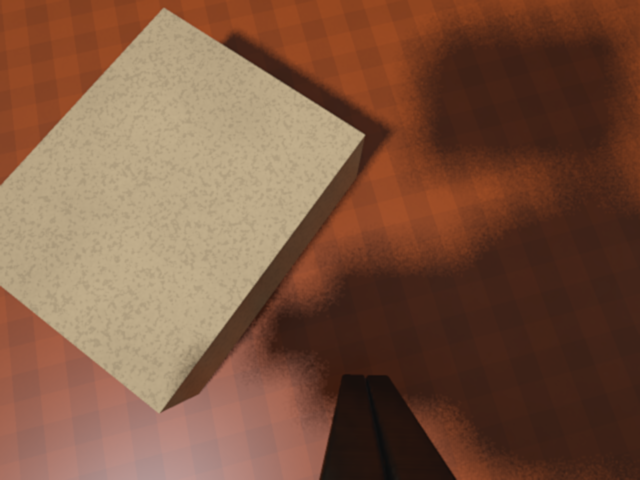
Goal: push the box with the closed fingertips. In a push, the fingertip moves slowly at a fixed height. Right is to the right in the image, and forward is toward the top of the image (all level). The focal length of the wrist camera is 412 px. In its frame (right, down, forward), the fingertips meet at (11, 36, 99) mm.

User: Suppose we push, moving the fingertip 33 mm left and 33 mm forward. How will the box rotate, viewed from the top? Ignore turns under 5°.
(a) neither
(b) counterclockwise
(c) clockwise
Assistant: a
